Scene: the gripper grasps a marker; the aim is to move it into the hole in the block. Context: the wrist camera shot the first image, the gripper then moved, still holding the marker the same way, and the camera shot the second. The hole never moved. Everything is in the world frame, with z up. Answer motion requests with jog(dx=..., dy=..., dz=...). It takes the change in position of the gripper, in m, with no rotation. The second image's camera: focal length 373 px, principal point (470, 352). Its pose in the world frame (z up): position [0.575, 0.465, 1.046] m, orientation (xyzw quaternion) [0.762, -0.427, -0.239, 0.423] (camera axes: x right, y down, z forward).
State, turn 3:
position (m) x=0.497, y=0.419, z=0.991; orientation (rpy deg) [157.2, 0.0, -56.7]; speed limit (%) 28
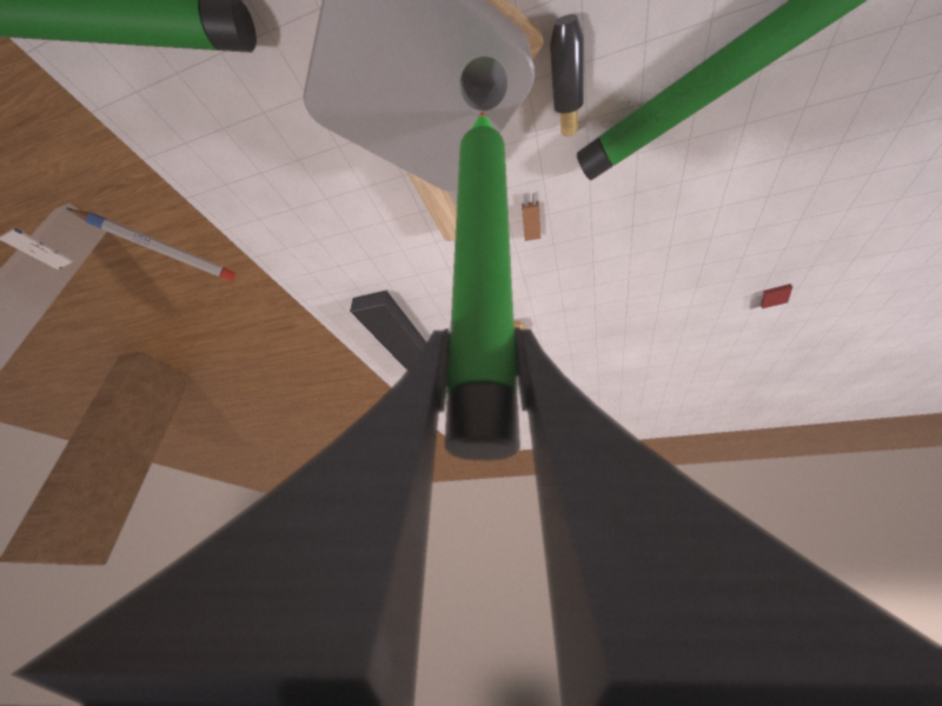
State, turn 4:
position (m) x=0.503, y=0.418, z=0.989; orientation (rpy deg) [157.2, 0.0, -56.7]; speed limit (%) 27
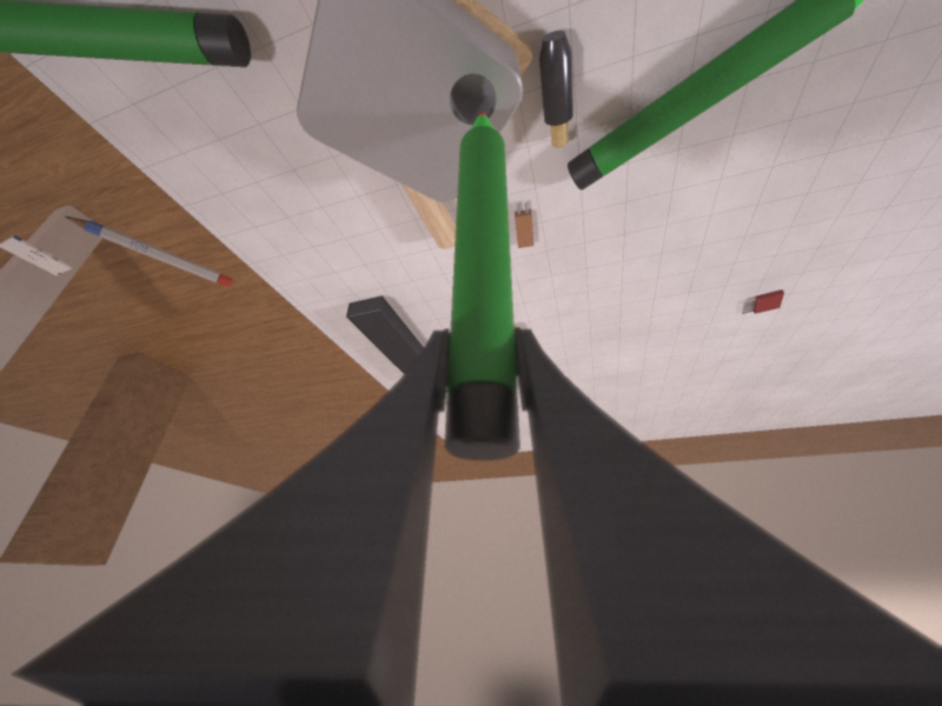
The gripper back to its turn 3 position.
jog(dx=-0.006, dy=0.001, dz=0.002)
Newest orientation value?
[157.2, 0.0, -56.7]
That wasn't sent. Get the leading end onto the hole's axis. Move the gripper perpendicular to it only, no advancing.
jog(dx=0.002, dy=0.006, dz=0.000)
